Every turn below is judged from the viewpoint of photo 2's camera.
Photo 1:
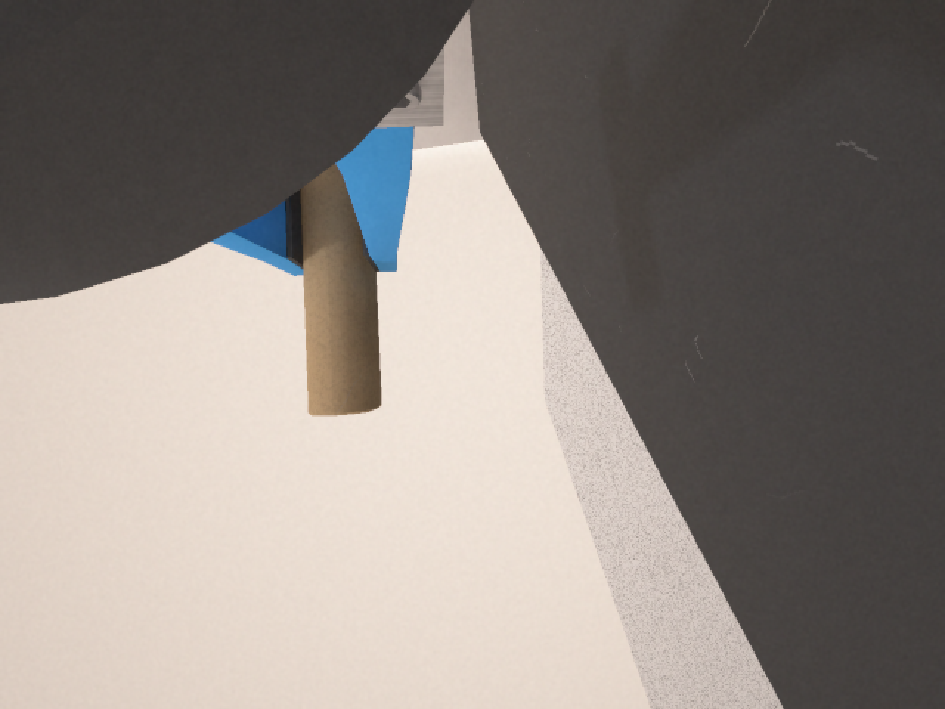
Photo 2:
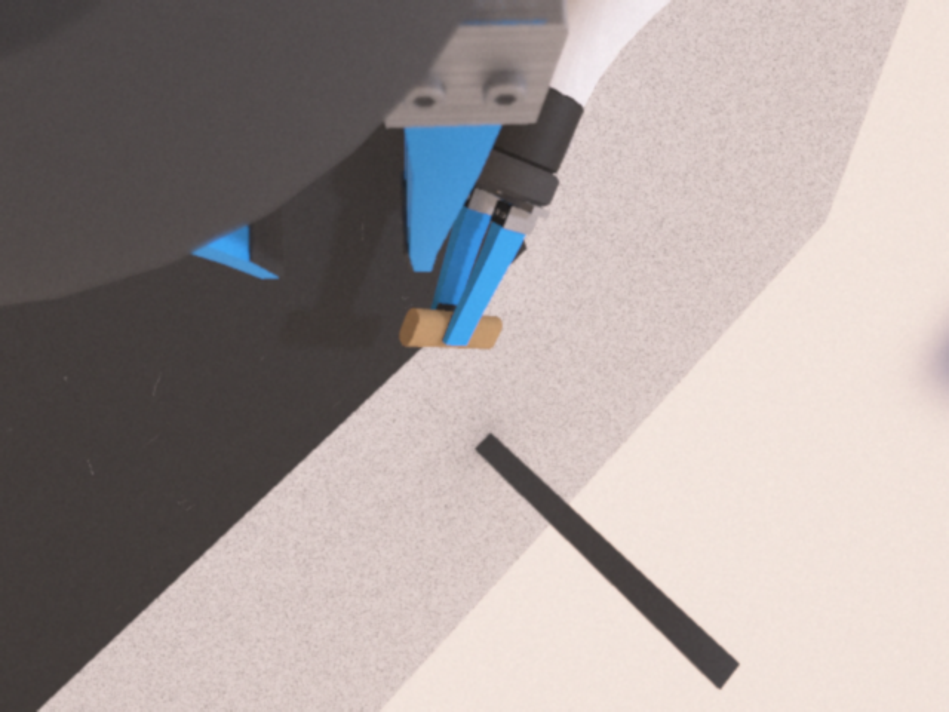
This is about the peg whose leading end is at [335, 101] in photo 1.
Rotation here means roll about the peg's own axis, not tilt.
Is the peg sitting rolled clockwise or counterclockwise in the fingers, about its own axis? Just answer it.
clockwise
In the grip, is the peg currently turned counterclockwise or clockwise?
clockwise
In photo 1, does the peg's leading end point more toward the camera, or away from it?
away
